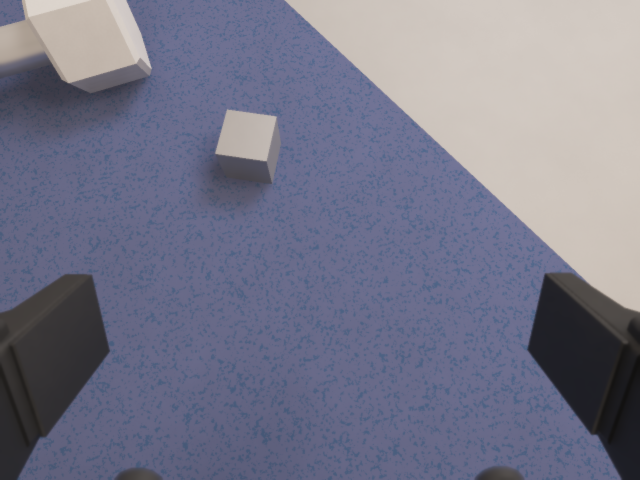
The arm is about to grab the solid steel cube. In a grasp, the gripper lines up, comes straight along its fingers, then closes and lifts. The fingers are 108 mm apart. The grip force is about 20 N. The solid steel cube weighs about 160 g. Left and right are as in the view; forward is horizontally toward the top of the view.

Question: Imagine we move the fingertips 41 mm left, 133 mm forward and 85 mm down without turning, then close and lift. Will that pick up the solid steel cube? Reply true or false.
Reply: false

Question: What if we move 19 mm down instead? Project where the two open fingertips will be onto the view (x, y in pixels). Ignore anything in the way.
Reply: [134, 322] and [502, 321]

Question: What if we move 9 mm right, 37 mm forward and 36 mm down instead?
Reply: [192, 223] and [492, 222]
